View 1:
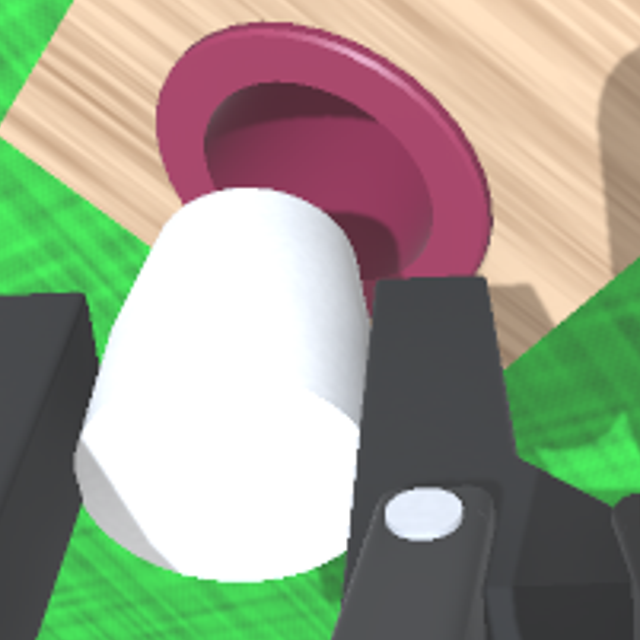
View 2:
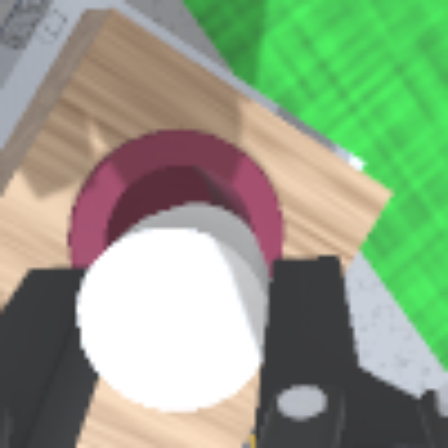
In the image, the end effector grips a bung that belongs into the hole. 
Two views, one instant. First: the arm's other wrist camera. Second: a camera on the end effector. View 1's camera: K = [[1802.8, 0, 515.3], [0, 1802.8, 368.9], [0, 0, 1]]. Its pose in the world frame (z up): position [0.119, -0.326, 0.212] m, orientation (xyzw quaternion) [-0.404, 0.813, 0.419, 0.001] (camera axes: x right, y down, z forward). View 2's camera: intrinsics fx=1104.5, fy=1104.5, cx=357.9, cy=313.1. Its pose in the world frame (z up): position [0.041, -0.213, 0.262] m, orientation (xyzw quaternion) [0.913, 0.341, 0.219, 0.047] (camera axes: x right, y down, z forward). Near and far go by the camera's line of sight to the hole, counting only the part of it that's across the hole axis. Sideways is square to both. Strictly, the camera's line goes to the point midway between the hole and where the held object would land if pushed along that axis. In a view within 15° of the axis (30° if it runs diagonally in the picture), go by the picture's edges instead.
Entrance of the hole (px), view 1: (317, 185)
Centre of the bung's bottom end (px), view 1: (255, 269)
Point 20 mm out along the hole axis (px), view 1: (216, 336)
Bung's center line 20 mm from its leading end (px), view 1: (234, 438)
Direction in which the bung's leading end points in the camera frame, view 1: [-0.02, -0.68, 0.73]
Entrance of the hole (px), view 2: (181, 240)
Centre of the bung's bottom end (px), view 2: (200, 264)
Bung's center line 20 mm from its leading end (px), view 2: (179, 309)
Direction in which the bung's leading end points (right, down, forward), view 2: [-0.01, -0.31, 0.95]
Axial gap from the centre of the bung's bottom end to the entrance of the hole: 1.27 cm
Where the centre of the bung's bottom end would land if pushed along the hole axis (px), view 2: (180, 247)
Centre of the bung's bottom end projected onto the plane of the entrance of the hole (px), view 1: (318, 176)

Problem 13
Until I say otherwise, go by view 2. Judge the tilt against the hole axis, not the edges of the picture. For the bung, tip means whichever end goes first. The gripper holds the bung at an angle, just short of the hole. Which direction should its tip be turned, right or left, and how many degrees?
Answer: Left, 21 degrees

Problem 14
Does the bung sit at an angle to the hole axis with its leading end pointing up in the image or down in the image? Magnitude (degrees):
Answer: Up, 4°

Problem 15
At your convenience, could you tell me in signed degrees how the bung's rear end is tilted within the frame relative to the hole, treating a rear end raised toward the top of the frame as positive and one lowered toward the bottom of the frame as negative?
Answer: -4°

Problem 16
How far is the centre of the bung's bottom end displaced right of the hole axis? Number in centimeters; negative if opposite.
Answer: -0.02

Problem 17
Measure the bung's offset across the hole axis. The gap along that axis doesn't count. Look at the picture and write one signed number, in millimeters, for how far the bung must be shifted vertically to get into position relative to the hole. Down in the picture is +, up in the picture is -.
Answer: -1.1 mm

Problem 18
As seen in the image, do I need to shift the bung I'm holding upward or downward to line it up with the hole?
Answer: upward
